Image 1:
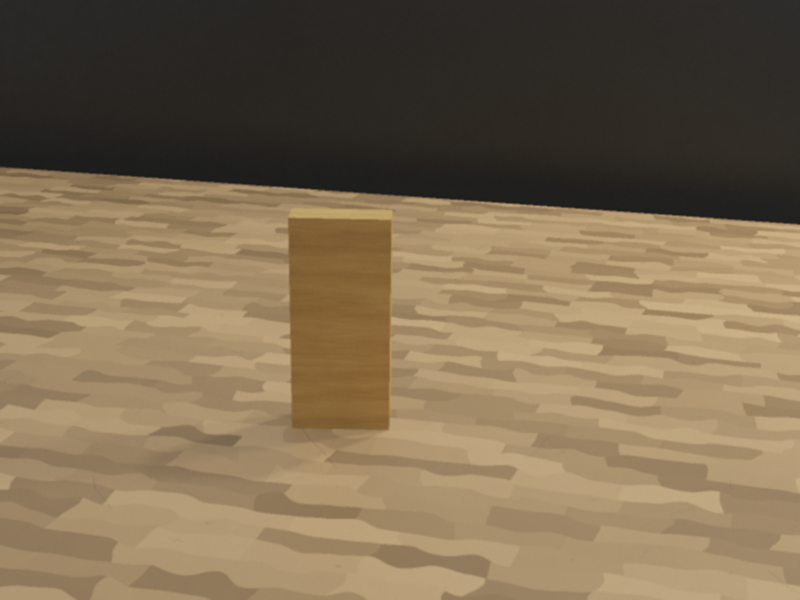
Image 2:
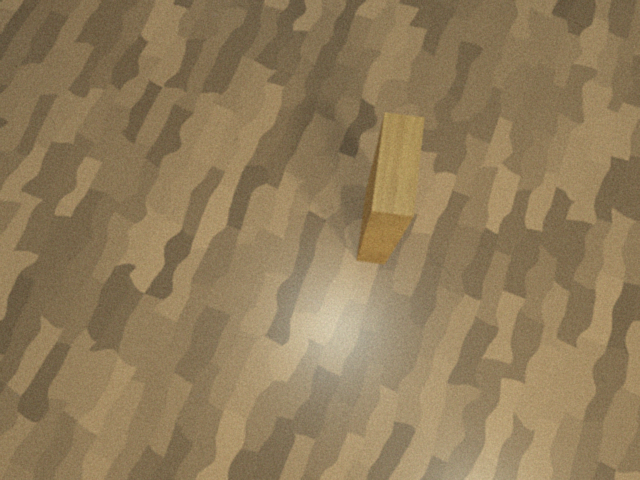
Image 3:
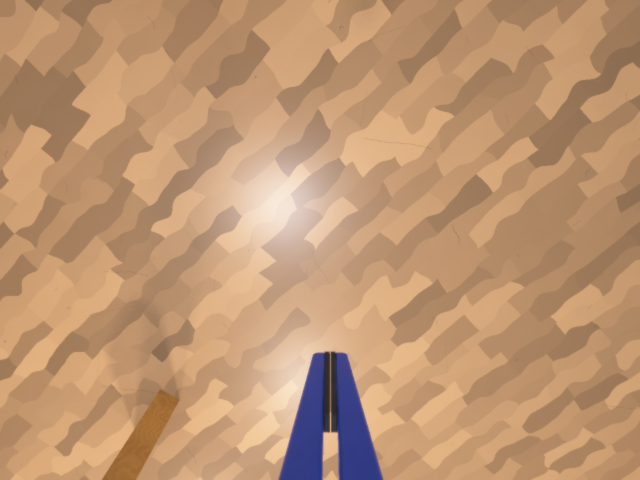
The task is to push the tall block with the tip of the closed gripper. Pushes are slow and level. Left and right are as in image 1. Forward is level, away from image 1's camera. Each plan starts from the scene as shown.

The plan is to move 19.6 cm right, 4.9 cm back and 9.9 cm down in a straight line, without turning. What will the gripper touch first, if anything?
The tall block

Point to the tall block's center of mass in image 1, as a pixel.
(341, 320)

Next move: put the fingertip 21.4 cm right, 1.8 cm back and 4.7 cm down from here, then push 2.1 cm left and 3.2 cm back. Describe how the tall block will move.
It starts to tip over.
